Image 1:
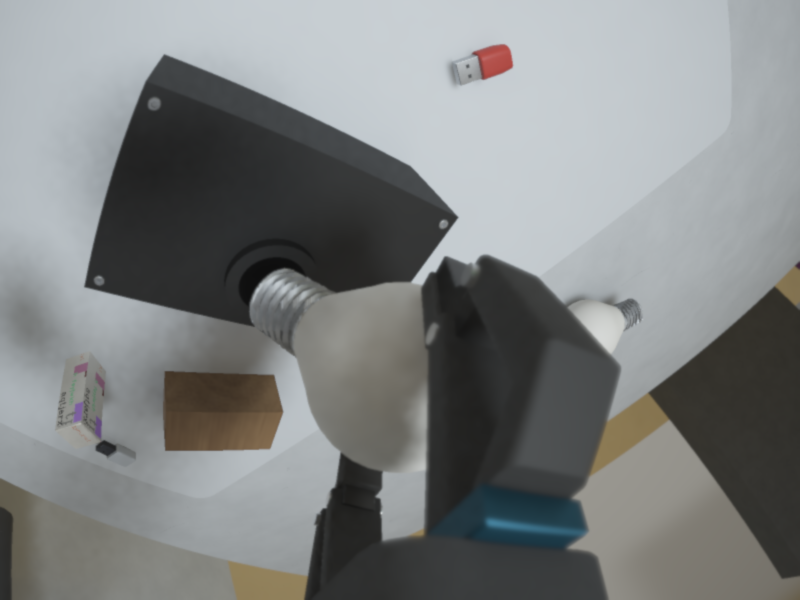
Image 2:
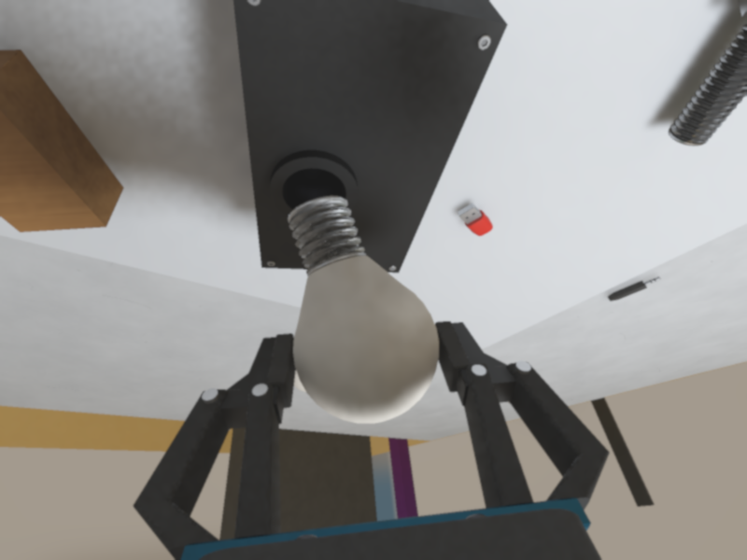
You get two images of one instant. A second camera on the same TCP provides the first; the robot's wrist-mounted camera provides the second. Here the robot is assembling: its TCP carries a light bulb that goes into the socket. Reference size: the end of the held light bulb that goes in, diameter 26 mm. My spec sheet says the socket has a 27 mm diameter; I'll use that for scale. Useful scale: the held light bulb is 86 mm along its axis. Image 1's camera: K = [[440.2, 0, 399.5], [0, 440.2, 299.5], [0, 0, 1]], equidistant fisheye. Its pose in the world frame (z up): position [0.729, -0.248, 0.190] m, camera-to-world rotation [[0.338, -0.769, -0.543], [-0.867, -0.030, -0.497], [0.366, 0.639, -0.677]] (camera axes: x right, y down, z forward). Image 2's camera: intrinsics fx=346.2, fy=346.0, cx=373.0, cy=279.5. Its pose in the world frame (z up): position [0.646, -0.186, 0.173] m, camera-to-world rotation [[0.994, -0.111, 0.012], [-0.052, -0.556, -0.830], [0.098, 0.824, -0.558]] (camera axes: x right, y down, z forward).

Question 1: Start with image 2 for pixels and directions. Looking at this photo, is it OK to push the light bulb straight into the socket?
No. Swing the light bulb's rear end 18° to the left and 24° nearer to the camera, pivoting on its leading end. Shift the light bulb 0.9 mm to the left. Then push it straight in.
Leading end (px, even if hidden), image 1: [276, 300]
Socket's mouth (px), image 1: [272, 285]
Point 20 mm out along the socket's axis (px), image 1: [281, 321]
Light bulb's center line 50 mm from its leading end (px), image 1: [378, 364]
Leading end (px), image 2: [317, 210]
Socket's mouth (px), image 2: [314, 194]
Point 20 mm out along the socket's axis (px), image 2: [314, 229]
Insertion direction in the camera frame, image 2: [-0.10, -0.82, 0.56]
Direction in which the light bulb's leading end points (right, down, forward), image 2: [-0.35, -0.93, 0.13]
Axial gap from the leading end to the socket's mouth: 9.9 mm
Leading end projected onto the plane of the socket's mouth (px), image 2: [316, 193]
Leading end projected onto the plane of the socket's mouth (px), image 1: [272, 283]
